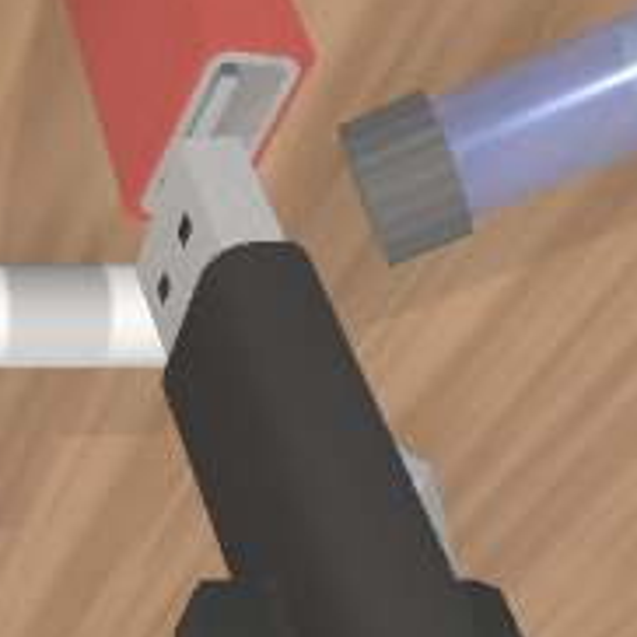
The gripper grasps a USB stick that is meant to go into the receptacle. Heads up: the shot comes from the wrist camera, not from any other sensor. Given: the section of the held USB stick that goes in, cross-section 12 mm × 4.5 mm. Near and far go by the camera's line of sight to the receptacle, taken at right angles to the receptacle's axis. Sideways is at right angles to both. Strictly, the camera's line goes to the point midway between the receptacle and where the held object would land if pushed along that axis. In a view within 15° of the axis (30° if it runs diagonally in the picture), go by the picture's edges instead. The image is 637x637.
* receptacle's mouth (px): [216, 139]
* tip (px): [184, 204]
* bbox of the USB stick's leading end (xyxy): [132, 133, 240, 270]
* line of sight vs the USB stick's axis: 45°
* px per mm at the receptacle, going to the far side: 10.3
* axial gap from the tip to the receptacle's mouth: 5.9 mm
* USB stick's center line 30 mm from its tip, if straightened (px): [284, 520]
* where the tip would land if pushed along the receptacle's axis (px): [167, 153]
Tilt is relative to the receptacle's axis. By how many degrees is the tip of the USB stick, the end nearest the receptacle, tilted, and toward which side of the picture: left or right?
3° to the left
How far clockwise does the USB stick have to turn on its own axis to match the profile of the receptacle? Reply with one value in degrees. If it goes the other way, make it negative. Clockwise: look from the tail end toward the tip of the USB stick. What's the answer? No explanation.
8
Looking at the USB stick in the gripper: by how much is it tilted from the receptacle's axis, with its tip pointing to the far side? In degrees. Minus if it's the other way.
-2
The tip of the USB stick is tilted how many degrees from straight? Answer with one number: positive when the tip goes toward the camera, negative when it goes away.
+2°
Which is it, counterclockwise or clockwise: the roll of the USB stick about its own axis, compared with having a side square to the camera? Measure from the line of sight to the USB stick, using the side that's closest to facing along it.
clockwise
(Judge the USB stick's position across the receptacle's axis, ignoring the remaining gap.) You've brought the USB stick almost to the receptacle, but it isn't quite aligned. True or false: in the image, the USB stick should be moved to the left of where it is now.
False
